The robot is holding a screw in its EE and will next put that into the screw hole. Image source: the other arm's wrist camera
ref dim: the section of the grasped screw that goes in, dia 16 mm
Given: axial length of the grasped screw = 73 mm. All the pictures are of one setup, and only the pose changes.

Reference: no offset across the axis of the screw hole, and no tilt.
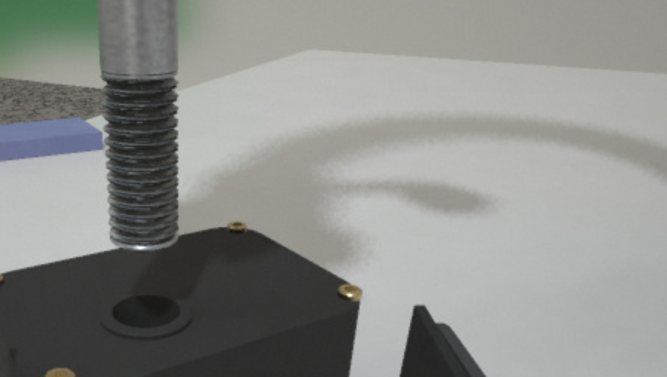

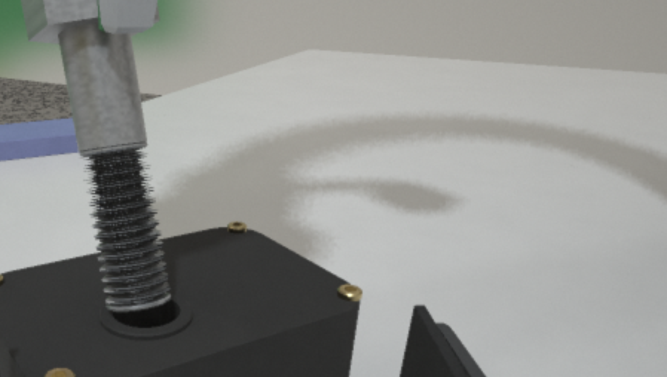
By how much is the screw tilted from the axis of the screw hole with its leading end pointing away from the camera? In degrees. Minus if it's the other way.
-16

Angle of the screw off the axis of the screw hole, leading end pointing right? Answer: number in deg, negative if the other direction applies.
+7

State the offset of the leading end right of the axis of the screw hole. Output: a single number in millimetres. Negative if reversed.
-1.6

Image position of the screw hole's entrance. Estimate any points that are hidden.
(146, 310)

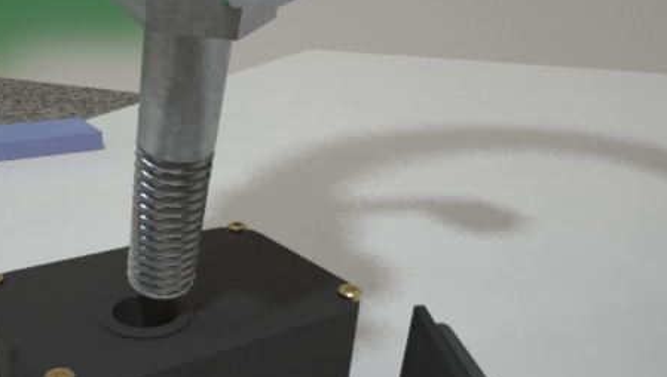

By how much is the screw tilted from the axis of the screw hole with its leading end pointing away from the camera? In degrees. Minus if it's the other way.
+15

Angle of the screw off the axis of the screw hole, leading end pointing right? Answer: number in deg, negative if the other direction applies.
-5

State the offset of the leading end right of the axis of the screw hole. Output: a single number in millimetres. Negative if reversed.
+3.5

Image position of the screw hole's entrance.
(146, 310)

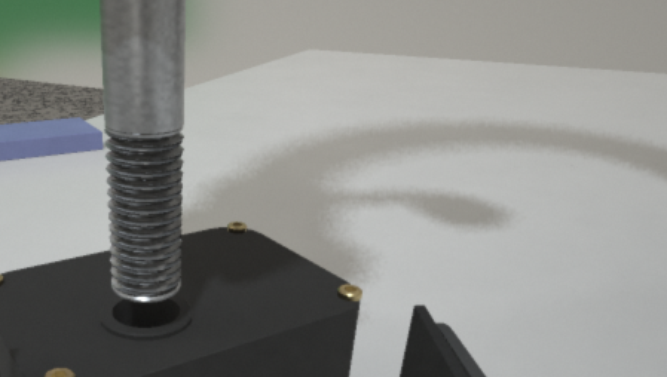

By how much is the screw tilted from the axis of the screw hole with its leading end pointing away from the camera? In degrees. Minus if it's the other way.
+2

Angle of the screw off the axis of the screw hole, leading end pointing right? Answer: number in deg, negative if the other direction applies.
-1

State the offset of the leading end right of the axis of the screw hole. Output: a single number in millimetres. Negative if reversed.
+0.2

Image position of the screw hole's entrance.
(146, 310)

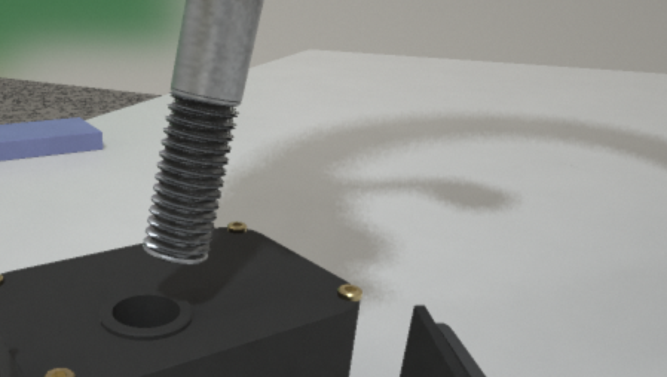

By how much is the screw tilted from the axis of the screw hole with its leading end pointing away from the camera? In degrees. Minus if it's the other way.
-4

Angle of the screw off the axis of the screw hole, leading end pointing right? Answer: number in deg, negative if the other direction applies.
-11

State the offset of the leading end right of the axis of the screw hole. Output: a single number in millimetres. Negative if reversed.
+7.0

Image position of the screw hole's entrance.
(146, 310)

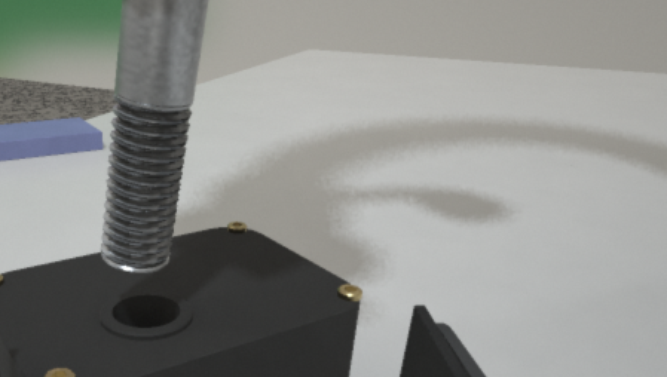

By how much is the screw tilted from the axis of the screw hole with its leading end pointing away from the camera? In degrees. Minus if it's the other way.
+5

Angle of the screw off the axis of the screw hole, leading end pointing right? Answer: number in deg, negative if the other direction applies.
-8

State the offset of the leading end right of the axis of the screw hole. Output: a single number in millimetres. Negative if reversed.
-2.2

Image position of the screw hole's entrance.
(146, 310)

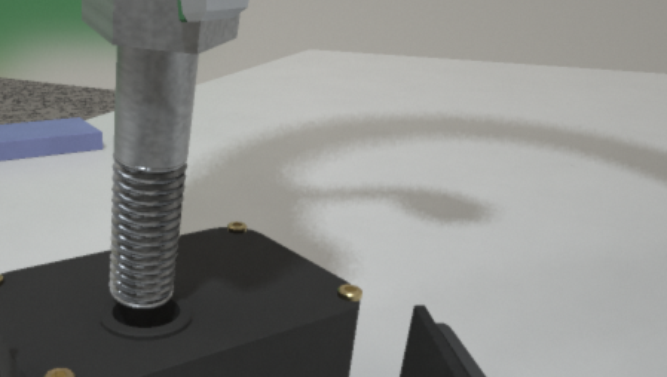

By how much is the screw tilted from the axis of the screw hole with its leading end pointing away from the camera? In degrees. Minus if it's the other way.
+11

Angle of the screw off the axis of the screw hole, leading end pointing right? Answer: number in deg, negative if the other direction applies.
-5

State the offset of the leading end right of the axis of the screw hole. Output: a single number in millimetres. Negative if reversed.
-1.0

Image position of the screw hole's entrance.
(146, 310)

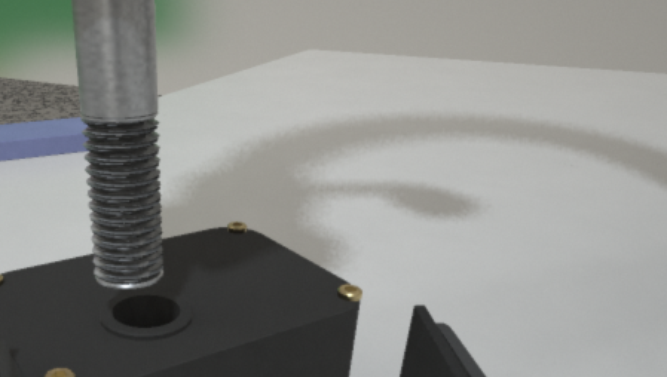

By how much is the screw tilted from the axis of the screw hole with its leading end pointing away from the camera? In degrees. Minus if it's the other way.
-2

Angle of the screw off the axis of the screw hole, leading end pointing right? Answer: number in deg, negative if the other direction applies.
+1

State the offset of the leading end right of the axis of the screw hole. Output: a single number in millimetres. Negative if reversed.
-3.6

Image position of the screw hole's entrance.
(146, 310)
